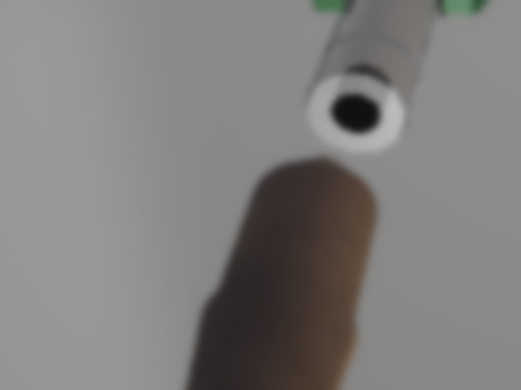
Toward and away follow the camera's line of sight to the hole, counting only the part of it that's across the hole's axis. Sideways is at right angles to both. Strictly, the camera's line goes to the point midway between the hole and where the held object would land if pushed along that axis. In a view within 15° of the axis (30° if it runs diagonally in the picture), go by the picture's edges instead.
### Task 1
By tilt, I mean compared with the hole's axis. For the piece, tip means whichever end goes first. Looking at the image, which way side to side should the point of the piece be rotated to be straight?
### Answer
Right

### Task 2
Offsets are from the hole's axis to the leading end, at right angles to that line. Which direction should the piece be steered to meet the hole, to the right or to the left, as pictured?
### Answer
It should be steered to the right.
